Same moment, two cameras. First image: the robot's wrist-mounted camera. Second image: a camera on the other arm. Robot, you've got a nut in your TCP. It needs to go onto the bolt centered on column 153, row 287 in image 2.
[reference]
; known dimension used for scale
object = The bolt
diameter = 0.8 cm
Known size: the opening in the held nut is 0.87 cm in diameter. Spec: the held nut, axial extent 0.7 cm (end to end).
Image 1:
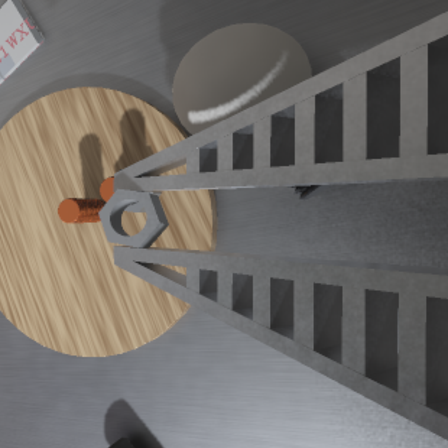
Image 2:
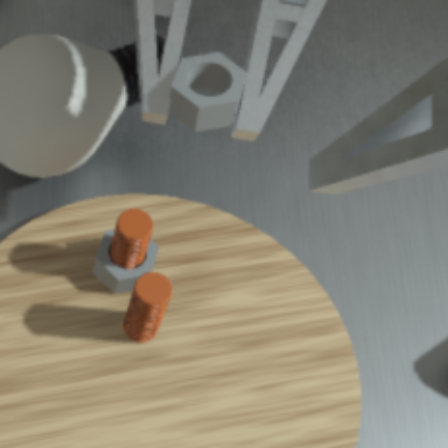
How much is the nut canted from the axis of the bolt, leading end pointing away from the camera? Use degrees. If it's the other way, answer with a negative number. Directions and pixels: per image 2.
-2

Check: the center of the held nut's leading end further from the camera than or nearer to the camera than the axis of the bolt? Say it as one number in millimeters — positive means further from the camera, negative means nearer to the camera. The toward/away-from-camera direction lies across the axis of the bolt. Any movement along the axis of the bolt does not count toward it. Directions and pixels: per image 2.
+31
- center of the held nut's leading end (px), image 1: [138, 220]
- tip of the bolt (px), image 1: [68, 210]
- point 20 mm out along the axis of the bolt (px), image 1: [31, 211]
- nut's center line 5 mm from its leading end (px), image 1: [130, 218]
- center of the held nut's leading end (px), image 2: [204, 105]
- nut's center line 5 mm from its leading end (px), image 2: [208, 86]
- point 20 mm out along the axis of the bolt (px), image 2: [172, 235]
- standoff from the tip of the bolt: 20 mm
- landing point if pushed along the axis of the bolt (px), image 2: [184, 166]
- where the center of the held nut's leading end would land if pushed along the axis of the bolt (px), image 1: [169, 218]
